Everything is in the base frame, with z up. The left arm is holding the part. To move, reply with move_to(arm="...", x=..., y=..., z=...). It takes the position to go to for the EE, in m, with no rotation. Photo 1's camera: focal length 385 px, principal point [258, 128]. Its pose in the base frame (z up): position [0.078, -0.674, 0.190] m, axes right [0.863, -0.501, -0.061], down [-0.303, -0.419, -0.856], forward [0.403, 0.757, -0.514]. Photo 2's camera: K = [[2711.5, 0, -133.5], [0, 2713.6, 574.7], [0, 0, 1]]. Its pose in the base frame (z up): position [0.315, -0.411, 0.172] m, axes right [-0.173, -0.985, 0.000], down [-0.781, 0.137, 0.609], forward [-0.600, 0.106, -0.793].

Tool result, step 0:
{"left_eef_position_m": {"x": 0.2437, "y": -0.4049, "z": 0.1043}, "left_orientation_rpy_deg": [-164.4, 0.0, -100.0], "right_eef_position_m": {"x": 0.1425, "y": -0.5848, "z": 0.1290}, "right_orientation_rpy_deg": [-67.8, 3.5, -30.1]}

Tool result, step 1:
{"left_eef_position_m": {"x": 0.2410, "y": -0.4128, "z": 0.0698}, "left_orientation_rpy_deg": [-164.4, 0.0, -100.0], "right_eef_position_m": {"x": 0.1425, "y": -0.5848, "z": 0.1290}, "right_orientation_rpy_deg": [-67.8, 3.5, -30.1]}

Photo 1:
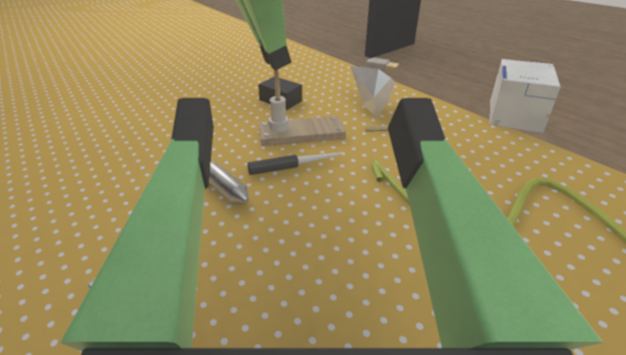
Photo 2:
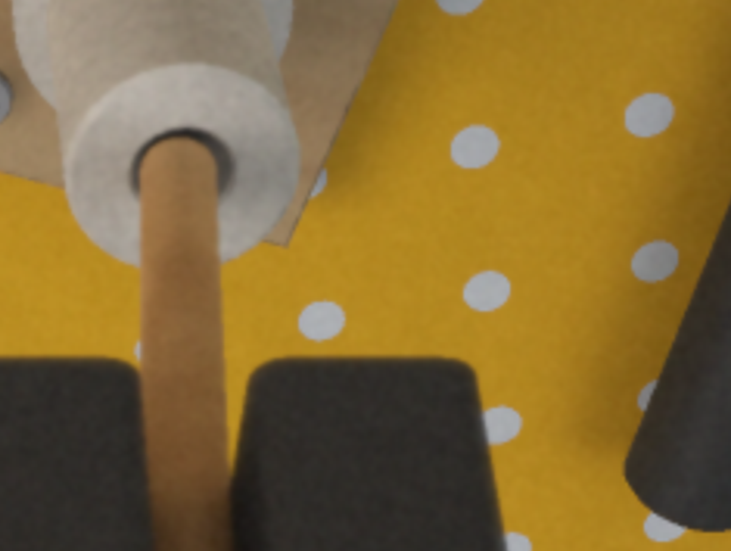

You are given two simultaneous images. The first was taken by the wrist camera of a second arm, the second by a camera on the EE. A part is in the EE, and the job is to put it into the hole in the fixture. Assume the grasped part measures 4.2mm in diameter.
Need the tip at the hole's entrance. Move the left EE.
move_to(arm="left", x=0.2404, y=-0.4130, z=0.0695)
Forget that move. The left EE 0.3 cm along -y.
move_to(arm="left", x=0.2410, y=-0.4158, z=0.0698)
